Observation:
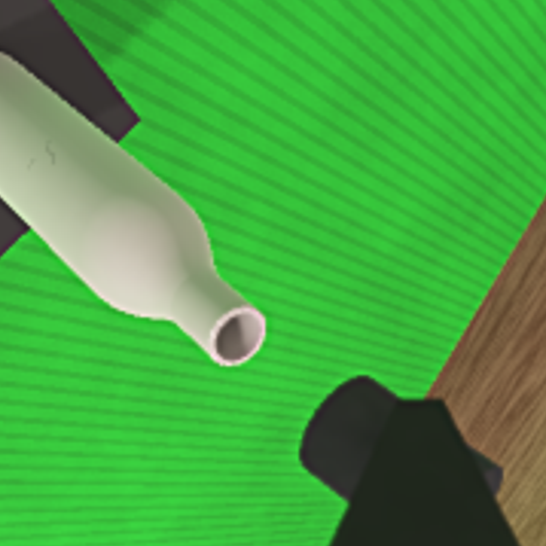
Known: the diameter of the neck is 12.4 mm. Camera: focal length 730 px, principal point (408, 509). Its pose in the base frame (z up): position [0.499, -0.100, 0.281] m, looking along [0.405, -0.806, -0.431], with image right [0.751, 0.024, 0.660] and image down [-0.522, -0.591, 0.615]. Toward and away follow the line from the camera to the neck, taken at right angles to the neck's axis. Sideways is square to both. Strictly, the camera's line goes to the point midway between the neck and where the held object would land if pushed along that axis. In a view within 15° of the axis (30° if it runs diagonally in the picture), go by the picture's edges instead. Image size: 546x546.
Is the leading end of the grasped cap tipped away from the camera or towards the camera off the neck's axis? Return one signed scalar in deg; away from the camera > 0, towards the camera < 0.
-7.3
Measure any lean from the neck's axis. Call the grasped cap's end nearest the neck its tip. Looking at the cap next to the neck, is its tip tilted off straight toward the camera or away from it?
Its tip is tilted off toward the camera.
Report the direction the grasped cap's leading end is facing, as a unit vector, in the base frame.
[-0.14, 0.07, -0.99]
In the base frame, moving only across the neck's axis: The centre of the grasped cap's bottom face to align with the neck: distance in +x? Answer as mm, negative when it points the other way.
3.6
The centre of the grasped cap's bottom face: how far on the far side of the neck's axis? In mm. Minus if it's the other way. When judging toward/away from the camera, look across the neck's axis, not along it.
-8.8
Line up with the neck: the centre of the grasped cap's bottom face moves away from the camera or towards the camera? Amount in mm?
away, 8.8 mm
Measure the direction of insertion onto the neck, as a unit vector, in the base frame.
[0.00, 0.00, -1.00]
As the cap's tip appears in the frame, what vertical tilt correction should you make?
Tip tilted up
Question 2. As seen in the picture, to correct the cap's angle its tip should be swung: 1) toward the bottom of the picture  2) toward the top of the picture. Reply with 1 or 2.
2
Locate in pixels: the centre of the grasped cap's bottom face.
(338, 423)
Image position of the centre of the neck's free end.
(238, 337)
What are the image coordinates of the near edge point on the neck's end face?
(220, 320)
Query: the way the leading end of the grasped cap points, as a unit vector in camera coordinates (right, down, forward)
[-0.76, -0.57, 0.31]
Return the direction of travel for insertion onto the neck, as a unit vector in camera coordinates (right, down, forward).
[-0.66, -0.62, 0.43]
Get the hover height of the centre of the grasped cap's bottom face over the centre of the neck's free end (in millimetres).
35.4 mm
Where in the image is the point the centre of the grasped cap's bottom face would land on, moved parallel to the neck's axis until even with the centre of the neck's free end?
(214, 310)
